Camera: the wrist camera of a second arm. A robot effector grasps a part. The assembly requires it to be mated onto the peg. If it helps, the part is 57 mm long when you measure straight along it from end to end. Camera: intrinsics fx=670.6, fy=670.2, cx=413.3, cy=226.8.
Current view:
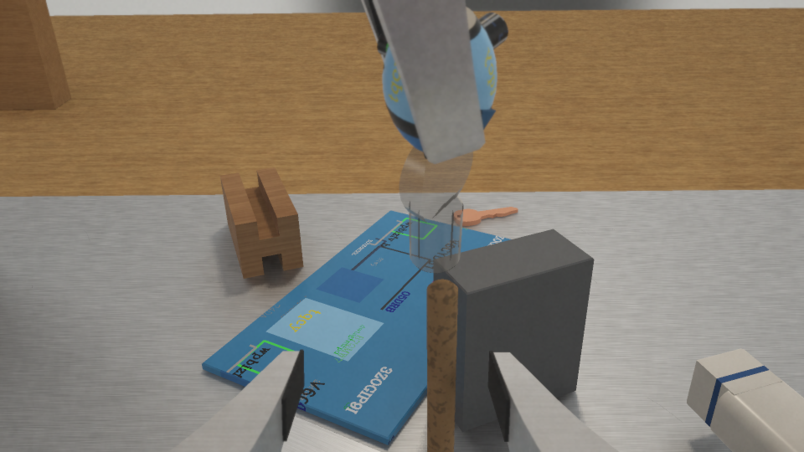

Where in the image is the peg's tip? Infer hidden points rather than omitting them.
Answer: [442, 285]
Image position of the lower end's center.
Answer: [434, 254]
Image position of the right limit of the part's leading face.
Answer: [460, 255]
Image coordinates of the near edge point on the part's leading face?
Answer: [434, 274]
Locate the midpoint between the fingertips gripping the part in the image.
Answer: [438, 128]
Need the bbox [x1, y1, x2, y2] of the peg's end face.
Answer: [431, 279, 453, 291]
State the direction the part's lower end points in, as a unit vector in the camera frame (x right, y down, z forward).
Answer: [0.01, 0.69, 0.72]
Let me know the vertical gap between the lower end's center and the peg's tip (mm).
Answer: 6.2 mm
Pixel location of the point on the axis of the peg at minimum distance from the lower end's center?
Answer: [442, 261]
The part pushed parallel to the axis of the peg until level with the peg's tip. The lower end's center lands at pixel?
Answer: [434, 278]
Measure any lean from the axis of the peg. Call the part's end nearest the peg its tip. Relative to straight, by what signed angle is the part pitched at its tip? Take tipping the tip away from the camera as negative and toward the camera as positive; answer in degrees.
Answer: -17°
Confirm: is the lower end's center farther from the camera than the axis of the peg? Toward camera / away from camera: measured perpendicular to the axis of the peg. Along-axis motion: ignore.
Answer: Yes
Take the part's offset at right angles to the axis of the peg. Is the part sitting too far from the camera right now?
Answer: Yes
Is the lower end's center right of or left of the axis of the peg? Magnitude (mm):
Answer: Left, 1.8 mm
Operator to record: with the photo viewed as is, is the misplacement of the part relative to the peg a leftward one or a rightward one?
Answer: Leftward
